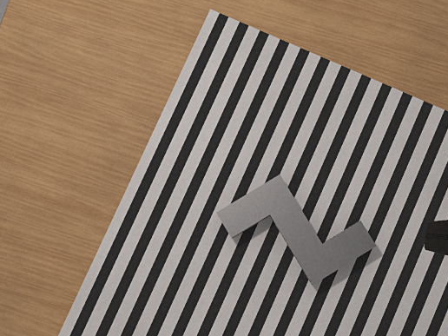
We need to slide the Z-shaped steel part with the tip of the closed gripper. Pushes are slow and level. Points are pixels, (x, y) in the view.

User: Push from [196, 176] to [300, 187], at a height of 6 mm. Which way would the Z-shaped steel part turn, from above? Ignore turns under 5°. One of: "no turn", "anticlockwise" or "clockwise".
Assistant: clockwise
